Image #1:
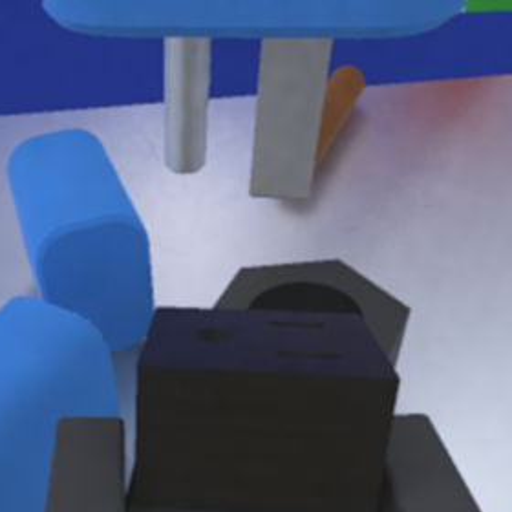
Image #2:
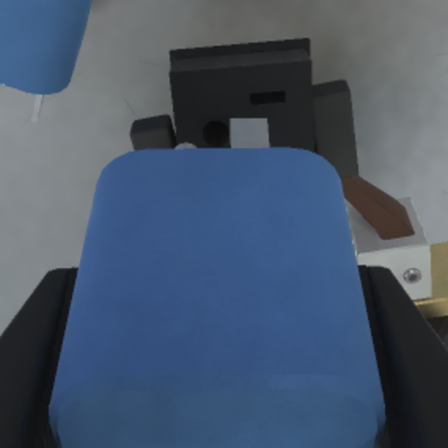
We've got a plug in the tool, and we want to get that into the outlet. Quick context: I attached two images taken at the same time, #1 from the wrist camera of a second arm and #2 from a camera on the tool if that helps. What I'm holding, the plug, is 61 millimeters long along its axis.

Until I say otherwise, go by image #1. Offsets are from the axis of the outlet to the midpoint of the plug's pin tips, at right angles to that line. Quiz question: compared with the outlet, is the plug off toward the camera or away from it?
Away from it
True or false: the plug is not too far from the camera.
False
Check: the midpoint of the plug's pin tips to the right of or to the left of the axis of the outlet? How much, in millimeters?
4.6 mm left
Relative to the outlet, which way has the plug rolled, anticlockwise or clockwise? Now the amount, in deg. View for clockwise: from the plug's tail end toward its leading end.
4° clockwise
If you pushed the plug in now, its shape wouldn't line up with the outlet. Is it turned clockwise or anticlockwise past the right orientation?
It's turned clockwise past it.
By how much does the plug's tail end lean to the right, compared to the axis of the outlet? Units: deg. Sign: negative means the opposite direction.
0
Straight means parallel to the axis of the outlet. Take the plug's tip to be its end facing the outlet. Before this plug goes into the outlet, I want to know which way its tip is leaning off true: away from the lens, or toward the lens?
Away from the lens
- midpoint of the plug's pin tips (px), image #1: (235, 169)
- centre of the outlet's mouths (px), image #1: (260, 336)
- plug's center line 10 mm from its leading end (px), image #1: (242, 75)
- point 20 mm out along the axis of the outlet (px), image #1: (277, 164)
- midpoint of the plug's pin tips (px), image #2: (219, 152)
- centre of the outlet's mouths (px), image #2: (244, 131)
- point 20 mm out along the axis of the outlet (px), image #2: (245, 158)
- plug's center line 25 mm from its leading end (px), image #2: (218, 245)
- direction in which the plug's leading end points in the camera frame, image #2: [0.00, -0.70, 0.71]
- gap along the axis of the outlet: 19.3 mm
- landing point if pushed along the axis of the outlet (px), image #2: (221, 127)
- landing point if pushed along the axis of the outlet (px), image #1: (223, 332)
